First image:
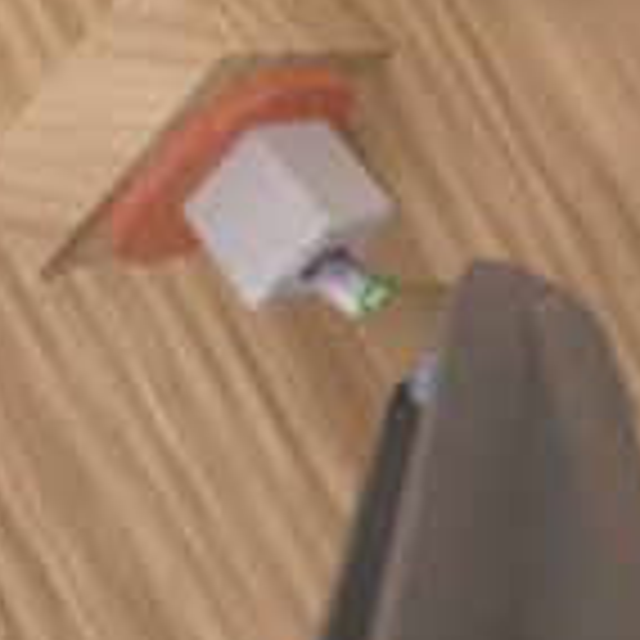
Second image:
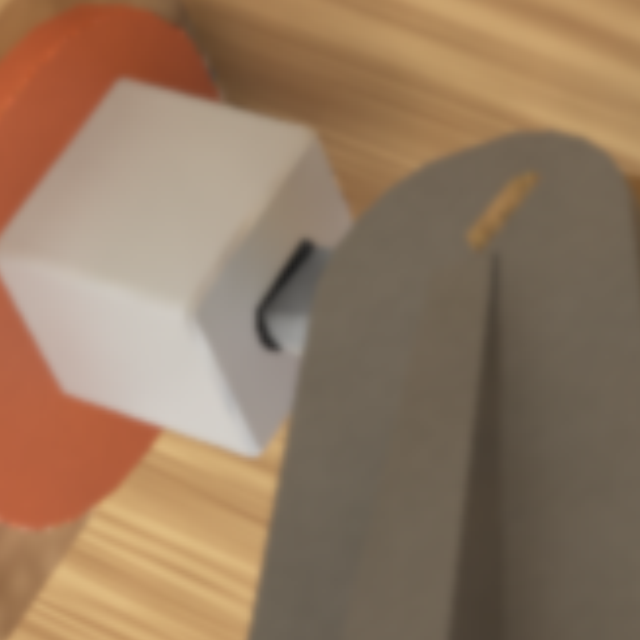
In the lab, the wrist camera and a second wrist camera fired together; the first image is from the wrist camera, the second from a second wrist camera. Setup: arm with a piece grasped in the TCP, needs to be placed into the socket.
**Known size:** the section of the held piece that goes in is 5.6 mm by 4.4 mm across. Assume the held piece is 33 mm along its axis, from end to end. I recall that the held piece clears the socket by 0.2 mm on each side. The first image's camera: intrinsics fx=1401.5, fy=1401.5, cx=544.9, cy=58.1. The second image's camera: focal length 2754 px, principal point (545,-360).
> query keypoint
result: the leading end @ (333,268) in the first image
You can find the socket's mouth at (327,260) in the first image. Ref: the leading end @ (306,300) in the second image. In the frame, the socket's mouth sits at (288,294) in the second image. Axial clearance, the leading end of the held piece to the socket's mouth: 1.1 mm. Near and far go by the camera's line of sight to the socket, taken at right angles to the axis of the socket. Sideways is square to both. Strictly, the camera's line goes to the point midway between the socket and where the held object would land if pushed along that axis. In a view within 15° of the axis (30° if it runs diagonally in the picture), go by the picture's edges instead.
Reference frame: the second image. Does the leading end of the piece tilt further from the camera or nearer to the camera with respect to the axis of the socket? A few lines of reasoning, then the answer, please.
If it were straight, the piece would be seen about 59° from end-on
It's seen about 32° from end-on
Its back end leans 59 - 32 = 27° nearer to the camera, so its leading end points further from the camera
Answer: further
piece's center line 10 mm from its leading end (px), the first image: (407,312)
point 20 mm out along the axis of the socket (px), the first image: (448,420)
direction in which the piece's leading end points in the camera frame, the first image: [-0.78, -0.34, 0.52]
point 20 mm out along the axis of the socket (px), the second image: (627,398)
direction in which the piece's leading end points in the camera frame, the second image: [-0.59, 0.13, 0.80]
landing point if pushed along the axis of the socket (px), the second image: (288,294)
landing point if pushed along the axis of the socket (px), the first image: (327,260)
